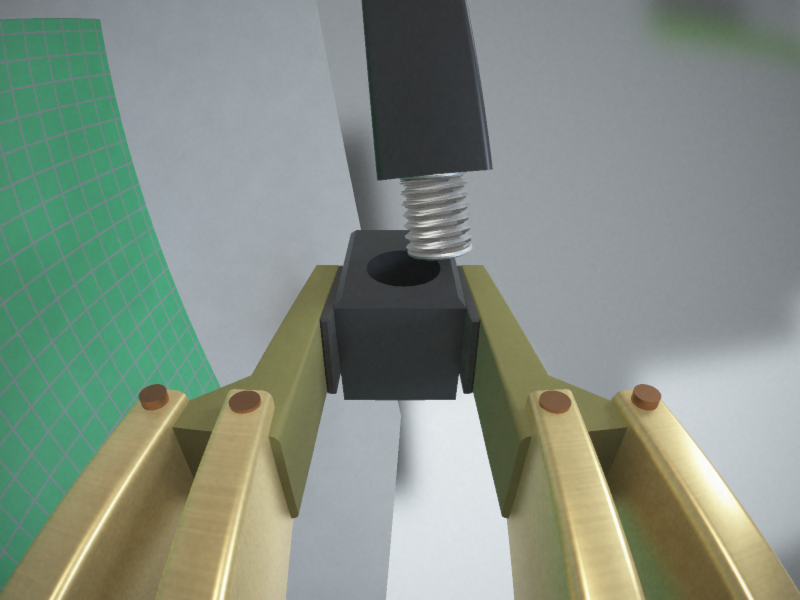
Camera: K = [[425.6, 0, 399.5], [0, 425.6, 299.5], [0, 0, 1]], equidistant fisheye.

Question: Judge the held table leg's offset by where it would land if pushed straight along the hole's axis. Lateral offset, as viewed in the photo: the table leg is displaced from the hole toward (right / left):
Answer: Right
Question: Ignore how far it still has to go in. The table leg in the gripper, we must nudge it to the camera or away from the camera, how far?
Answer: To the camera, 4 mm.
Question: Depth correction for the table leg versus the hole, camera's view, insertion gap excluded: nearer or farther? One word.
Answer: nearer
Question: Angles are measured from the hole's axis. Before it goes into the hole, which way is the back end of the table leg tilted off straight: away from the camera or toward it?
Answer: The back end is tilted 12.9° away from the camera.
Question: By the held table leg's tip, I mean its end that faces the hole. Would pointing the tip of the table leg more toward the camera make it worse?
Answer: Yes
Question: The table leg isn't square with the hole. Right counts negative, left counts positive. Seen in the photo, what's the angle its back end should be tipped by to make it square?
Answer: -7.3°
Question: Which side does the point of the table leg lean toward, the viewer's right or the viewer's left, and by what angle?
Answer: The viewer's right, 7.3°
